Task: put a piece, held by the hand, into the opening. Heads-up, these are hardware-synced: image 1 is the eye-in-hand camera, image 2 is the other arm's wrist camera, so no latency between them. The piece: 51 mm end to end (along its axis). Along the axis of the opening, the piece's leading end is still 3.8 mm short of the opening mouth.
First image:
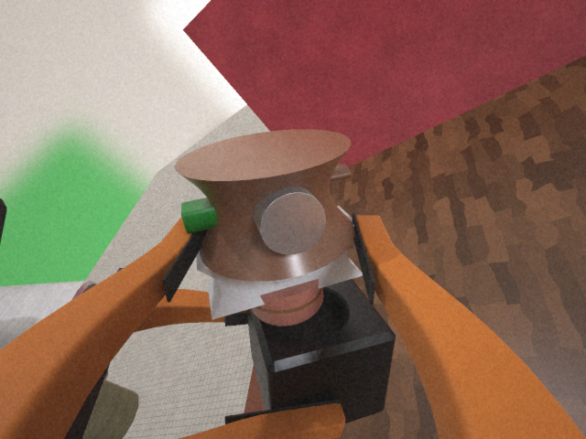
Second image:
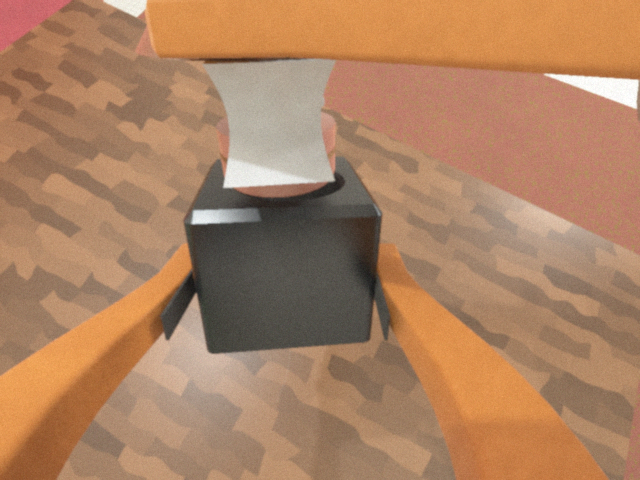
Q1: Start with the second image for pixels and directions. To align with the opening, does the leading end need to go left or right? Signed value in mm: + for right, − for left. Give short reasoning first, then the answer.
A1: Leading end at [280, 173], opening at [289, 180]
Gap along the axis ≈ 3.8 mm
Pushed straight in, it lands at [281, 190]
Its miss has a component of 8.5 px left
Scale that way ≈ 4.26 px/mm
Offset = 8.5 / 4.26 = 2.0 mm
Answer: +2.0

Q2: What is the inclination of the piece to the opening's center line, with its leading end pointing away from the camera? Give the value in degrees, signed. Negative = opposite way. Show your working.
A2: If it were straight, the piece would be seen about 72° from end-on
It's seen about 67° from end-on
Its back end leans 72 - 67 = 5° toward the camera, so its leading end points away from the camera
Answer: +5

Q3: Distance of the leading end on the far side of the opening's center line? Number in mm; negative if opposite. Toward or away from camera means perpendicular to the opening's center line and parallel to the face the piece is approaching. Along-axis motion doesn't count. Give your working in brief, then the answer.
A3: The second image: leading end at [280, 173], opening at [289, 180]
The first image: leading end at [287, 300], opening at [308, 309]
Let g be the gap along the axis, d the offset away from the second image's camera, and s the offset to the right in the second image
s ≈ -2.0 mm
In the second image it looks 1.4 mm out along the axis: 0.95 g + 0.32 d = 1.4
In the first image it looks -7.2 mm across the axis (right is positive): 0.95 d + 0.32 s = -7.2
Solving: g = 3.8 mm, d = -6.9 mm
Answer: -6.9

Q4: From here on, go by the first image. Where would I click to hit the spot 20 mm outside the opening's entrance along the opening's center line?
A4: [309, 259]

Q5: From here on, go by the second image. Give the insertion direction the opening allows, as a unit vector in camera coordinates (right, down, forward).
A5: [-0.01, 0.88, 0.47]

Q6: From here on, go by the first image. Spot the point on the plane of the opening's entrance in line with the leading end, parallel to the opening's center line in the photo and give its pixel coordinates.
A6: [287, 309]
